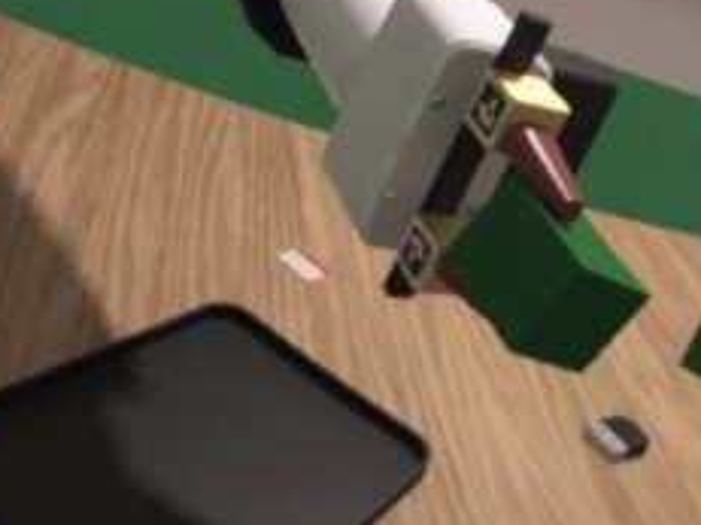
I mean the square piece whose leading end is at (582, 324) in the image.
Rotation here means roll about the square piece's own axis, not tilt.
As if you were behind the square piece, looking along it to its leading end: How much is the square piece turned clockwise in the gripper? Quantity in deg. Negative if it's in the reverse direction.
-15

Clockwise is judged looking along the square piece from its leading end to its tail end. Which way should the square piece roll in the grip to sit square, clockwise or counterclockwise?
Counterclockwise
